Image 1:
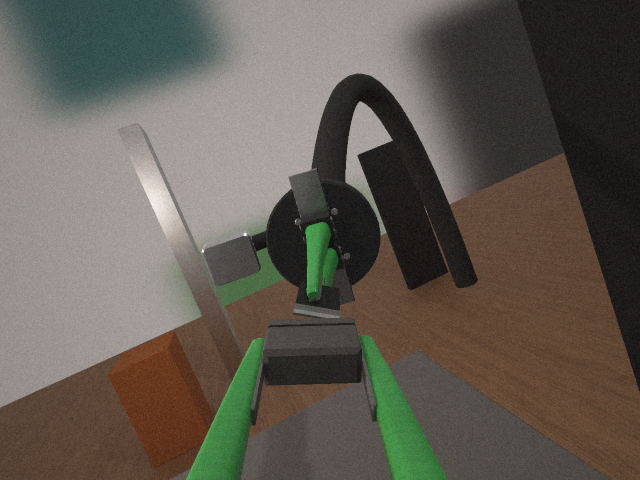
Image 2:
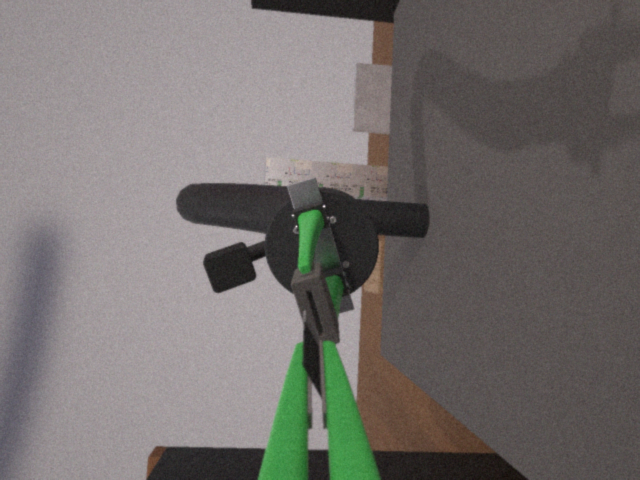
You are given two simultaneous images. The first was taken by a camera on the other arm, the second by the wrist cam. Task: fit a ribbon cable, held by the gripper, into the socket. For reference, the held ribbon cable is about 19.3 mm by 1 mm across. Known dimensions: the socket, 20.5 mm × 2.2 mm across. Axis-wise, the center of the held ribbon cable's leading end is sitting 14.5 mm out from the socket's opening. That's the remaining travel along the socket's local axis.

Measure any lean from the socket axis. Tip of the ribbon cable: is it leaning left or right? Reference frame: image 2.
Left.
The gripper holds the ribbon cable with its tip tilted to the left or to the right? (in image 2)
The tip is tilted to the left.
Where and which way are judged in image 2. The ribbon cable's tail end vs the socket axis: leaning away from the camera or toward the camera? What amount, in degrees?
Away, 2.6°
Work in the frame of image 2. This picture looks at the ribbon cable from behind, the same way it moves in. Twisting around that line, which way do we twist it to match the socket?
Clockwise.
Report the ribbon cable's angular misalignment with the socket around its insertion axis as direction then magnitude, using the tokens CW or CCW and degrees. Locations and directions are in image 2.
CCW 10.4
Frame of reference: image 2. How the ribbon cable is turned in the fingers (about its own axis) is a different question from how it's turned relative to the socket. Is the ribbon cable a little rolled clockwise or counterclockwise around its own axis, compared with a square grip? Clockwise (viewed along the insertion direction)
Counterclockwise
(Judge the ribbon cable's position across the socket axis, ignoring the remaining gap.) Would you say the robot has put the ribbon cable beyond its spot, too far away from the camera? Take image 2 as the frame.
Yes
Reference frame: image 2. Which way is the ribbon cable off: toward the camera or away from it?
Away from the camera, 2 mm.
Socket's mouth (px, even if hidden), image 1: (312, 334)
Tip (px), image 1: (316, 317)
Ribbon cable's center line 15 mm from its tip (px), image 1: (318, 303)
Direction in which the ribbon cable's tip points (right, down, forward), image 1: [-0.04, 0.21, -0.98]
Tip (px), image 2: (315, 331)
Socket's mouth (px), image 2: (315, 313)
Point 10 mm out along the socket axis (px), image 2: (314, 322)
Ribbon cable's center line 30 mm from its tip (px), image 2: (317, 373)
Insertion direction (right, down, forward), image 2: [0.02, -0.18, 0.98]
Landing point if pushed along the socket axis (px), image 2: (316, 317)
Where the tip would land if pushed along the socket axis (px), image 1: (317, 333)
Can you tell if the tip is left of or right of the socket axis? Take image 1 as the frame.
Right
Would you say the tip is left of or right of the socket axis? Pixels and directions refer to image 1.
Right
